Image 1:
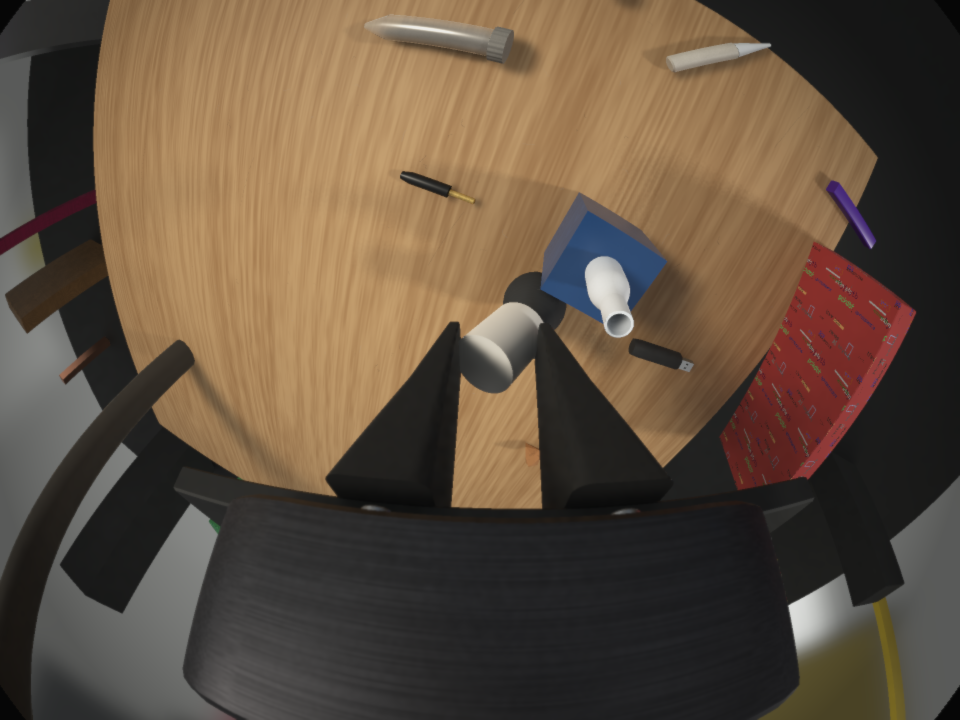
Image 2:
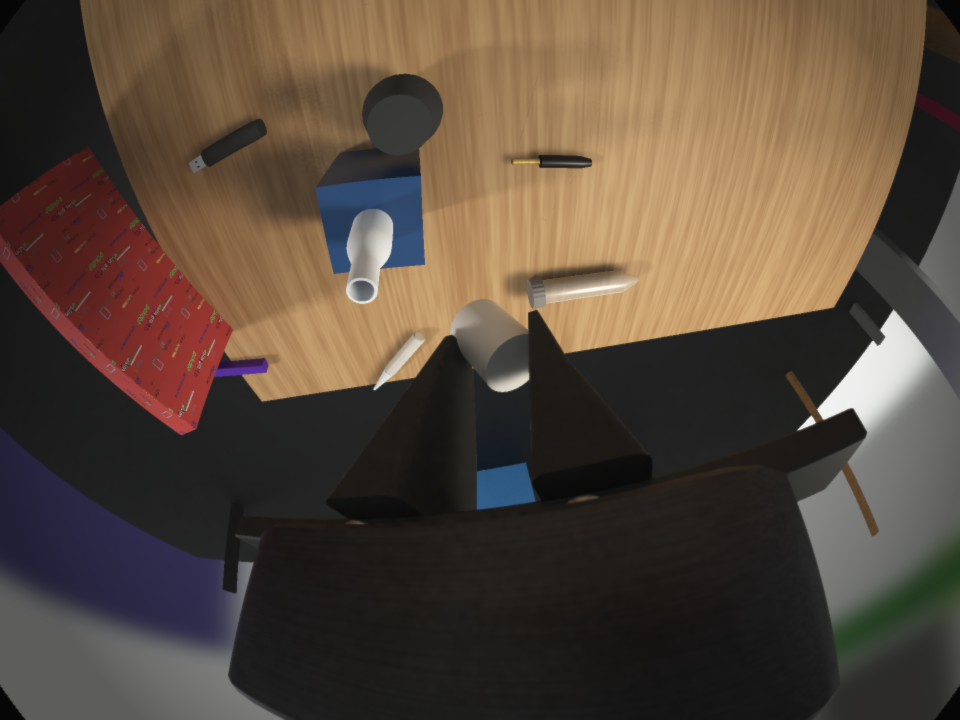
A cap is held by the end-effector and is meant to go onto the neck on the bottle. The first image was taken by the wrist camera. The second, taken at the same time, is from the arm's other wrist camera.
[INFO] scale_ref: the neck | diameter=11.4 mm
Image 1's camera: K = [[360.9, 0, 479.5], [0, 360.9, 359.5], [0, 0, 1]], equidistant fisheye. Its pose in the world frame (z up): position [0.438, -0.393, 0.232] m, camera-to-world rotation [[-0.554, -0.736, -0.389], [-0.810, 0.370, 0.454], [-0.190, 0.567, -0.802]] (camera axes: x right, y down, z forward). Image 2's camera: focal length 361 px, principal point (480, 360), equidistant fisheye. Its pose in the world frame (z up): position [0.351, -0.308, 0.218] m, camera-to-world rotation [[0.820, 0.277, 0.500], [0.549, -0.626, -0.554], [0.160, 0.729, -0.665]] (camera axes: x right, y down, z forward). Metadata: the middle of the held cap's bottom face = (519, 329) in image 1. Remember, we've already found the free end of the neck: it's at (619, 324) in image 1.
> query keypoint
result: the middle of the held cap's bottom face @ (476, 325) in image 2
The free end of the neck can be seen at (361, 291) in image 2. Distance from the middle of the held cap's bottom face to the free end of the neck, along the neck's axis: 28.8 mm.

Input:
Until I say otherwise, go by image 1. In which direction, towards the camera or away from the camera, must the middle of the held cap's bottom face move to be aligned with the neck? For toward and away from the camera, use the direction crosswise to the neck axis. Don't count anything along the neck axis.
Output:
Away

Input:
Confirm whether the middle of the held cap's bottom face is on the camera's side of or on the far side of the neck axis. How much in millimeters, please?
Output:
Camera's side, 17.1 mm

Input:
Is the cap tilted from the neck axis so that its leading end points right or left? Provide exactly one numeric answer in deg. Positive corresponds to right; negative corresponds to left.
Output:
21

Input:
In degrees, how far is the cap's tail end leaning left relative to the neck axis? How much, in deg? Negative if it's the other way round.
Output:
21
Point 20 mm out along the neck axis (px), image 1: (627, 354)
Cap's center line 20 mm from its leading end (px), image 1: (482, 365)
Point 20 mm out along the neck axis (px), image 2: (356, 329)
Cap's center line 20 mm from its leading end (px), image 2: (514, 363)
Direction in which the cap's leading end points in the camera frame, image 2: [-0.47, -0.54, 0.70]
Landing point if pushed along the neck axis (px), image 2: (464, 270)
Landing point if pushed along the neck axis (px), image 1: (527, 289)
